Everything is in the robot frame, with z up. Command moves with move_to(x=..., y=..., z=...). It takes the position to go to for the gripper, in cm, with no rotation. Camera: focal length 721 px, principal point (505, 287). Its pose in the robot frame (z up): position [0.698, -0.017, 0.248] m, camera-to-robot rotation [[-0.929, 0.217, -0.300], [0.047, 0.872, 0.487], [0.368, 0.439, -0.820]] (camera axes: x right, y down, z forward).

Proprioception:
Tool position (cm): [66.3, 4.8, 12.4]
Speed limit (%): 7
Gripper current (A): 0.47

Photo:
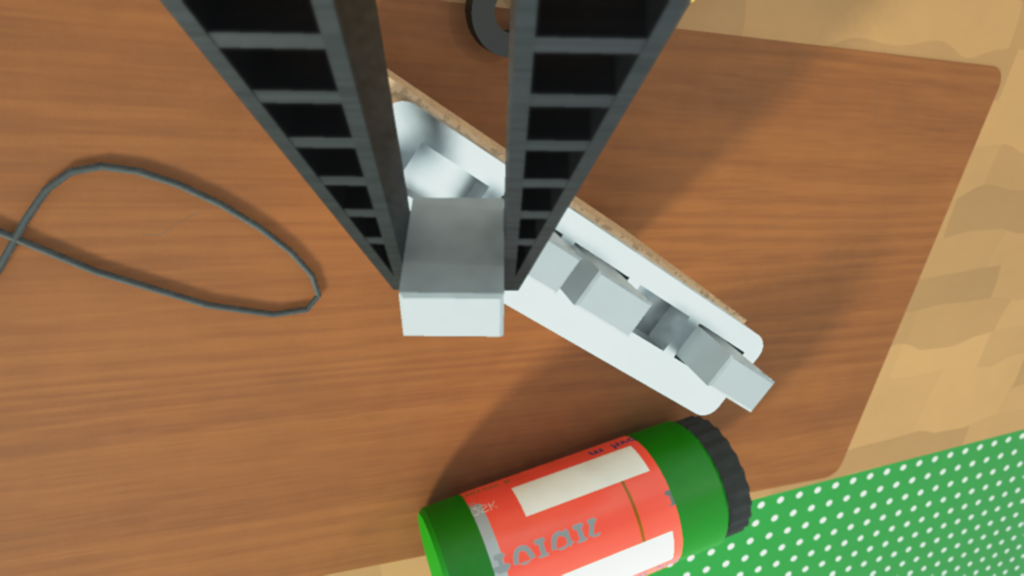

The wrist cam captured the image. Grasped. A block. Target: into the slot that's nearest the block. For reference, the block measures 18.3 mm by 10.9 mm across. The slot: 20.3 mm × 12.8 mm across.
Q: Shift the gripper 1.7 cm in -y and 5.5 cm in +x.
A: move_to(x=71.8, y=3.1, z=12.4)
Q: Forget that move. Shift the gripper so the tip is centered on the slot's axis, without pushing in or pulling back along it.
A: move_to(x=66.2, y=4.9, z=12.4)
